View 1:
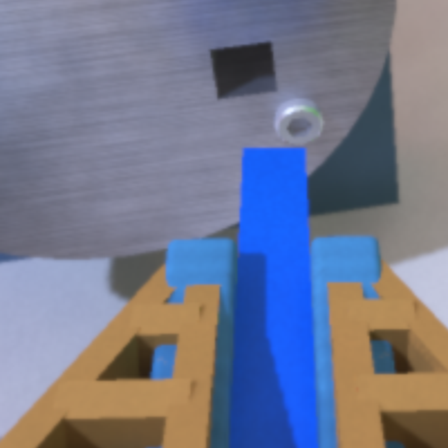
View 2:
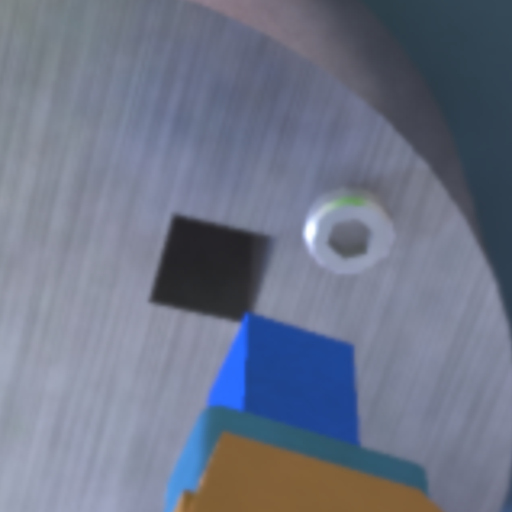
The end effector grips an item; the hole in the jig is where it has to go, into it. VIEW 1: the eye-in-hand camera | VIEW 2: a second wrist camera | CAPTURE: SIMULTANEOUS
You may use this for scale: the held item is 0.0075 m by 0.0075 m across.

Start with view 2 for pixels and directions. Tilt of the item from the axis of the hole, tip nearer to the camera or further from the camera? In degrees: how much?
Nearer, 4°

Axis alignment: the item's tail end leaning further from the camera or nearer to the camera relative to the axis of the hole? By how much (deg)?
Further, 4°

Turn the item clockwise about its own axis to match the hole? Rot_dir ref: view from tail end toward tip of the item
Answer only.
No

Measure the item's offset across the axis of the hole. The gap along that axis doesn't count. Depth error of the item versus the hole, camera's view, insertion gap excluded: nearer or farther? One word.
nearer

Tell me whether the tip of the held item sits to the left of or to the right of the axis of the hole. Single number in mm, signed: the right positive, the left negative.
5
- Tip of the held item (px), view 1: (274,172)
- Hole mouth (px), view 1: (244,70)
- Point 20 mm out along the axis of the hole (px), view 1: (252,175)
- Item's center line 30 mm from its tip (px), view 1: (273,399)
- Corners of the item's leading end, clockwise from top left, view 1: (242,148), (305,147), (304,195), (243,196)
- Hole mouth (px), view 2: (212,270)
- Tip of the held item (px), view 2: (280,369)
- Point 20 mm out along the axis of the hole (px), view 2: (202,432)
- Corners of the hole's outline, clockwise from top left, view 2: (172,213), (277,237), (249,325), (148,302)
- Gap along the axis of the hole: 15 mm
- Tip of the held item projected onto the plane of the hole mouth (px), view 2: (277,256)
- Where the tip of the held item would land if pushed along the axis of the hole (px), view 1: (266,95)

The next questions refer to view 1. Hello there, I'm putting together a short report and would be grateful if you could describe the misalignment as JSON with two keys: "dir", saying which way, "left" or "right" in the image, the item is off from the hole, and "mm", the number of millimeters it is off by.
{"dir": "right", "mm": 3}

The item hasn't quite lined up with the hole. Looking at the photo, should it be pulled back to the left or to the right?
It should be pulled back to the left.
